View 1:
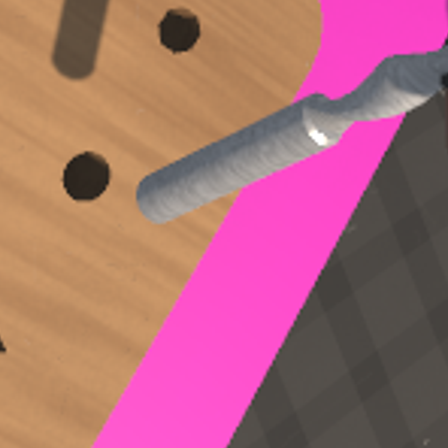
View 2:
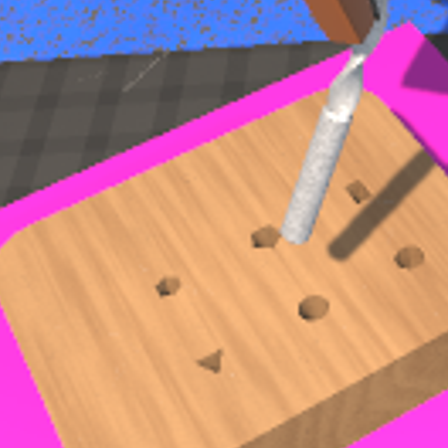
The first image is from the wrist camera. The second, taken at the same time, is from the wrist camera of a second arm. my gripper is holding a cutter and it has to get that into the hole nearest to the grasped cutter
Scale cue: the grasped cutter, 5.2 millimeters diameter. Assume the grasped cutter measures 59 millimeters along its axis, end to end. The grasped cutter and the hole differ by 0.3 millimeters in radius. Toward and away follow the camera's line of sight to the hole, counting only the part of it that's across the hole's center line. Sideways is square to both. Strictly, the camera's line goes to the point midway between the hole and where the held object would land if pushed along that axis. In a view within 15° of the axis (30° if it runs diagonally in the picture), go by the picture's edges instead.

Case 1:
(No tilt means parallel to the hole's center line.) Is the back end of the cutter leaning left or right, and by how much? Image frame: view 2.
Right, 27°
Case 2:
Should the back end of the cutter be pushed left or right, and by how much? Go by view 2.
Left, 27°
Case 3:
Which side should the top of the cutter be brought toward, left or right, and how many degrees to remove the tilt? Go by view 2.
Left, 27°
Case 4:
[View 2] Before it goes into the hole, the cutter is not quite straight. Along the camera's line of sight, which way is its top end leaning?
Away from the camera
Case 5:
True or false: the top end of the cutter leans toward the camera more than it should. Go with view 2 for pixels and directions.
False
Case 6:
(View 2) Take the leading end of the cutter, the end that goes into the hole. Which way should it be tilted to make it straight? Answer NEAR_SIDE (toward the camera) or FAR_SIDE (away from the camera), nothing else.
FAR_SIDE
